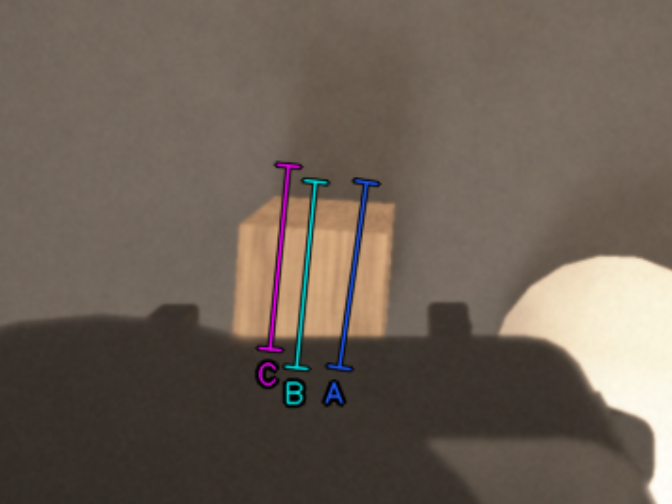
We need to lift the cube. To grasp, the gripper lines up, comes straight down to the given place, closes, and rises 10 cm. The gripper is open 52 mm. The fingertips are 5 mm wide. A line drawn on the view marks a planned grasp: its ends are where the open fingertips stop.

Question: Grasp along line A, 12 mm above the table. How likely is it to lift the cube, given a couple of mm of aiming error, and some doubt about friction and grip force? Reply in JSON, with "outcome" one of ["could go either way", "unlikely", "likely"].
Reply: {"outcome": "likely"}
